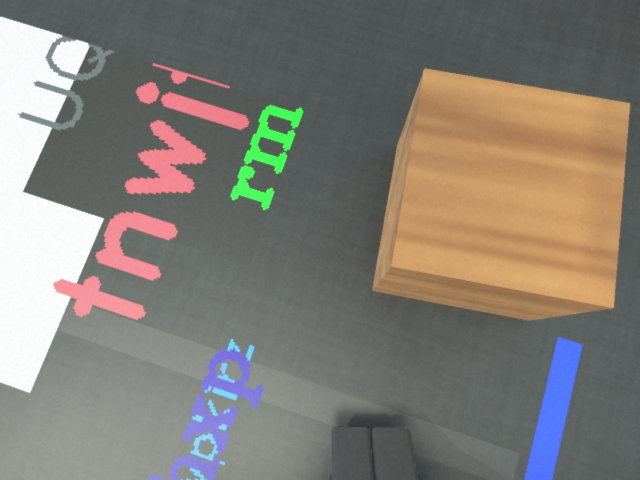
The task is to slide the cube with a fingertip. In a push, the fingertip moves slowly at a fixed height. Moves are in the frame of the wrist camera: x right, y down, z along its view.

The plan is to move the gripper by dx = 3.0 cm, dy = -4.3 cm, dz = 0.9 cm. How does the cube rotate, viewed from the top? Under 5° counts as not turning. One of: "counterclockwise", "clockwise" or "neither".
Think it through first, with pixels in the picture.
The push goes from (369, 443) to (491, 246).
In the picture, it goes mostly up.
The center of mass is at (483, 210). Projected to the push's height, it's at (465, 226).
The push's line passes right of the center of mass.
Pushing up, right of the center of mass, turns it counterclockwise.
Answer: counterclockwise
